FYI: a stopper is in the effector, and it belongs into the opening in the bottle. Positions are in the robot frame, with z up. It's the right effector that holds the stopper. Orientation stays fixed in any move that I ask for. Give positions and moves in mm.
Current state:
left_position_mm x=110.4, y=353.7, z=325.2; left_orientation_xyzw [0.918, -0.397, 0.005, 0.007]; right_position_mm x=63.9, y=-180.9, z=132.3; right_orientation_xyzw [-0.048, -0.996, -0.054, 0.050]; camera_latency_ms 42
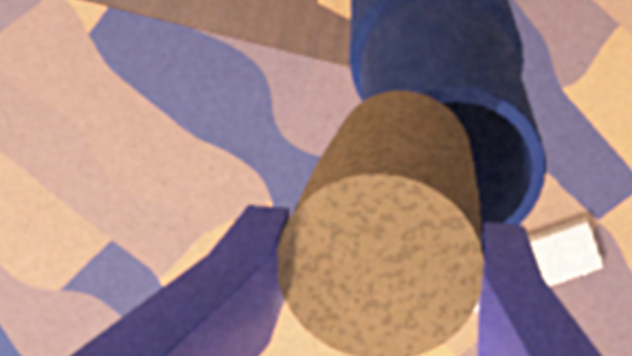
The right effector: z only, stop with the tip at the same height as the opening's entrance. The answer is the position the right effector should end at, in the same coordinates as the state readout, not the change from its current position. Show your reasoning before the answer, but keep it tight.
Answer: Now at x=63.9, y=-180.9, z=132.3
Move by x=0.0, y=0.0, z=-3.5
x: 63.9 + 0.0 = 63.9
y: -180.9 + 0.0 = -180.9
z: 132.3 - 3.5 = 128.8
=> x=63.9, y=-180.9, z=128.8
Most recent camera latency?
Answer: 42 ms
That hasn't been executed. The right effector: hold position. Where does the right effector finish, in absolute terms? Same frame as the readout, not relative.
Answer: x=63.9, y=-180.9, z=132.3
